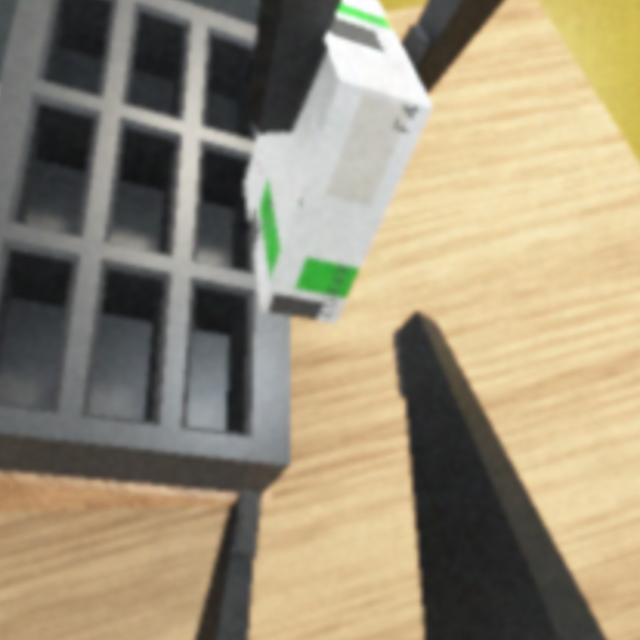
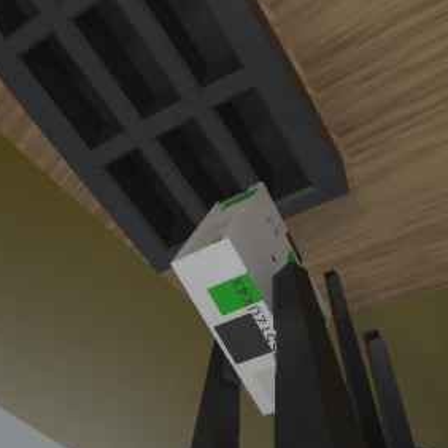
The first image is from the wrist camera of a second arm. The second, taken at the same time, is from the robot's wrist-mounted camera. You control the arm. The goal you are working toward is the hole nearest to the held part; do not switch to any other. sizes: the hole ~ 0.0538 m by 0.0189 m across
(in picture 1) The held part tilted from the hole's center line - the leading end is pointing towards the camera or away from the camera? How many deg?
16° towards

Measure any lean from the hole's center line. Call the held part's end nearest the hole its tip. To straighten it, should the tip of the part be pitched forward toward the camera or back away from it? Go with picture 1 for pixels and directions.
The tip should be pitched back away from the camera.

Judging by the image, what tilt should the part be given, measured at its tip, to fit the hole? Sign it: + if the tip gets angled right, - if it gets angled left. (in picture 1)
-7°

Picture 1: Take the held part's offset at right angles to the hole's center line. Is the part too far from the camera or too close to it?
Too close to the camera, by 6 mm.

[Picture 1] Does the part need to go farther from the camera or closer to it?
Farther from the camera, by 6 mm.

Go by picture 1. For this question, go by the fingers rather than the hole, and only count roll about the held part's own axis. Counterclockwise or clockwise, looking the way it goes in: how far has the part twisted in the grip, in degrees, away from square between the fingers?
clockwise, 25 degrees

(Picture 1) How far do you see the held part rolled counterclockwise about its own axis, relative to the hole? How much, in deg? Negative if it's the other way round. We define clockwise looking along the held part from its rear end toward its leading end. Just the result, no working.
1

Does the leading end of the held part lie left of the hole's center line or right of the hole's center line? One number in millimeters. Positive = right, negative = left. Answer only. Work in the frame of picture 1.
3

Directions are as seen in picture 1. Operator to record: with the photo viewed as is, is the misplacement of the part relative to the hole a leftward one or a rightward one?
Rightward

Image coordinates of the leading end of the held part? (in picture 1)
(286, 249)

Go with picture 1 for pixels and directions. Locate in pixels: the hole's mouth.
(220, 354)

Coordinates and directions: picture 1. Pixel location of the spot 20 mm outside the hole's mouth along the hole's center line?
(235, 323)

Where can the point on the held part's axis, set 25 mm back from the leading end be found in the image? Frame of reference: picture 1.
(318, 156)

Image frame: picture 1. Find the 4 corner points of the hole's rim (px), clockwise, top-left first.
(196, 282), (249, 293), (246, 431), (187, 423)

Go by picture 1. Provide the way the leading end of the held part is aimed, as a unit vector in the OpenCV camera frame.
[-0.34, 0.64, 0.69]

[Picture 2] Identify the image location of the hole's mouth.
(264, 150)

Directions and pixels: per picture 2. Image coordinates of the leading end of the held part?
(274, 258)

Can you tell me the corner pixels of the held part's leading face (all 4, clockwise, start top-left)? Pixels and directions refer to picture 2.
(216, 202), (262, 181), (329, 311), (285, 327)

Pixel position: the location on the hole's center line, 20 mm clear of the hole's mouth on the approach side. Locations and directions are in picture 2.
(264, 173)

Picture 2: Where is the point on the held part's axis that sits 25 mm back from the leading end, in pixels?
(262, 290)

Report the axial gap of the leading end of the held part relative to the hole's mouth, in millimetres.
68

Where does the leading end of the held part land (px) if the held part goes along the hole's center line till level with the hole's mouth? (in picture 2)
(273, 162)

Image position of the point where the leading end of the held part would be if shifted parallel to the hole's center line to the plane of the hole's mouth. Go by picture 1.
(222, 373)
